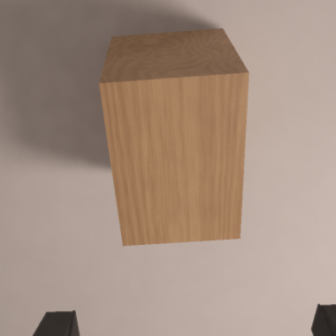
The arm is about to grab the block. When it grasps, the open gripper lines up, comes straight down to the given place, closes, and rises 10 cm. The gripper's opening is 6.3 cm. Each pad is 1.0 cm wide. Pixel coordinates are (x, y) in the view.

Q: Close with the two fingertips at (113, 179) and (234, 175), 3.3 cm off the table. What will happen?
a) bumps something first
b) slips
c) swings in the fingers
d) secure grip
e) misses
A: d
